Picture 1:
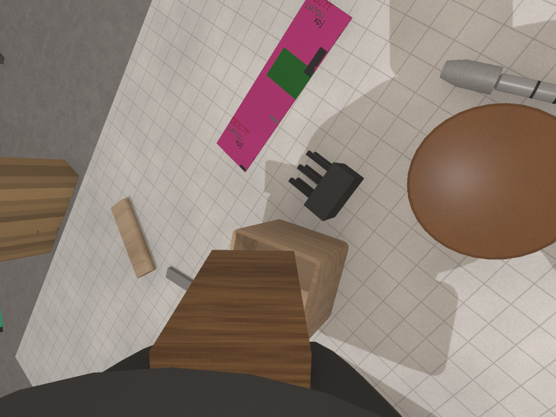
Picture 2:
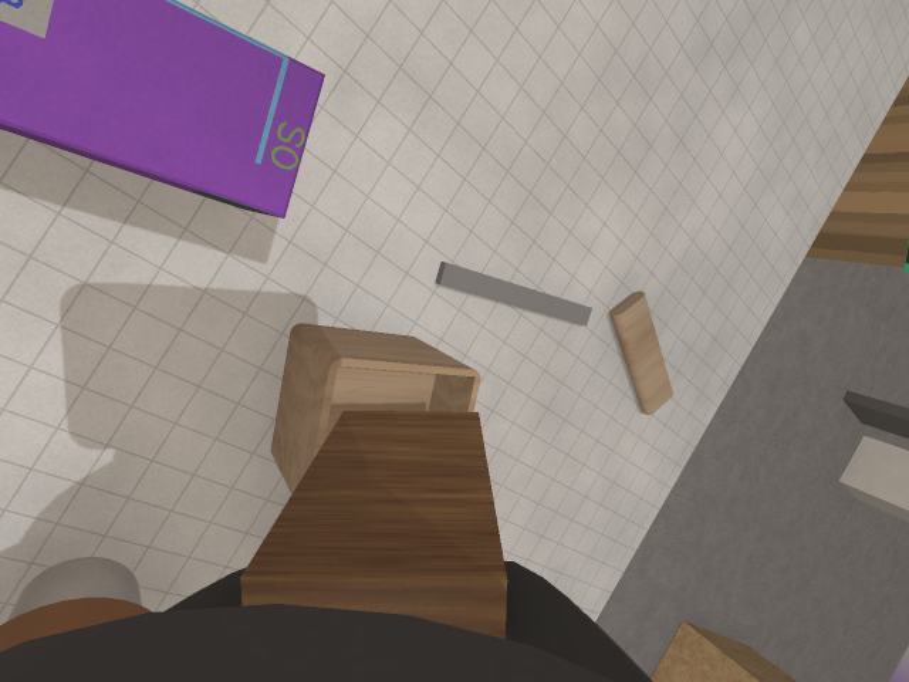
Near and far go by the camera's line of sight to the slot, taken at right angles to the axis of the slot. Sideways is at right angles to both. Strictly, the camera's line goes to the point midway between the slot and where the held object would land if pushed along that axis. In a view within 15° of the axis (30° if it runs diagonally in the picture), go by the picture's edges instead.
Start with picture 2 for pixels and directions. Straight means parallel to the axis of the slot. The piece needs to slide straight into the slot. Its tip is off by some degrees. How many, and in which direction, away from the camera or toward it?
22 degrees, away from the camera.
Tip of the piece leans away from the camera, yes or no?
Yes
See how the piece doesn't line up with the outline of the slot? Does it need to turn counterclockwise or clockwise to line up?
clockwise
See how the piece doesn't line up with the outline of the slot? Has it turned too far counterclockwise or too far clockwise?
counterclockwise
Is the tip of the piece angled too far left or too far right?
Too far right
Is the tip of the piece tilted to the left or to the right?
The tip is tilted to the right.
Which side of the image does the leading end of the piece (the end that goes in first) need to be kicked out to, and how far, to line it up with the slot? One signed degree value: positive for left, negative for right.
19°
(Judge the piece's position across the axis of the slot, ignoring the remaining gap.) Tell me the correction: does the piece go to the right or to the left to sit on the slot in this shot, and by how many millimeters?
To the right, 3 millimeters
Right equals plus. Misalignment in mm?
-3 mm
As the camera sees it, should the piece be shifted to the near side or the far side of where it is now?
the near side
